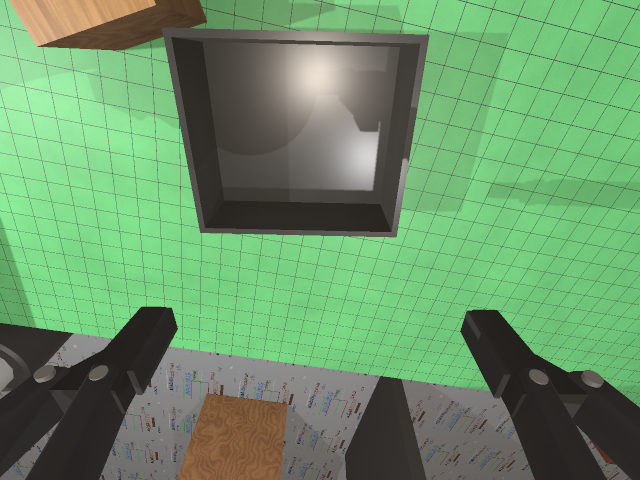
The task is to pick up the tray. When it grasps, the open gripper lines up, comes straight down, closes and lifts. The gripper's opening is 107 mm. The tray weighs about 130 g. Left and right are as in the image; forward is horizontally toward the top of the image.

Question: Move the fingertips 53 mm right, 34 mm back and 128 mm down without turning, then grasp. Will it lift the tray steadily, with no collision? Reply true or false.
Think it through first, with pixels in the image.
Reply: Open fingertips: (320, 234) and (458, 235)
Their height above the table: 30 mm
Way in: clear.
Between the pads: nothing. They close 5 mm to the side of it.
Answer: false

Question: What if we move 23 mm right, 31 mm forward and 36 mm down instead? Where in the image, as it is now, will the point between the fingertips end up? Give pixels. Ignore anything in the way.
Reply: (373, 204)
